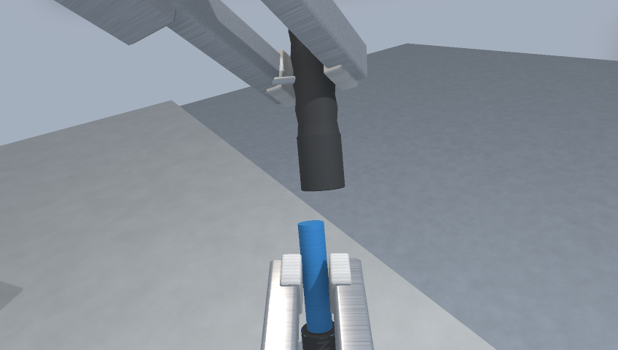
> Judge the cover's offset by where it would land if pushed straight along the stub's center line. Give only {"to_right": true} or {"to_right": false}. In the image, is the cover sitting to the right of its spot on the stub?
{"to_right": true}
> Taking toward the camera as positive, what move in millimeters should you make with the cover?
4.0 mm
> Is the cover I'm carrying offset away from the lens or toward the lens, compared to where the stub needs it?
It's offset away from the lens.
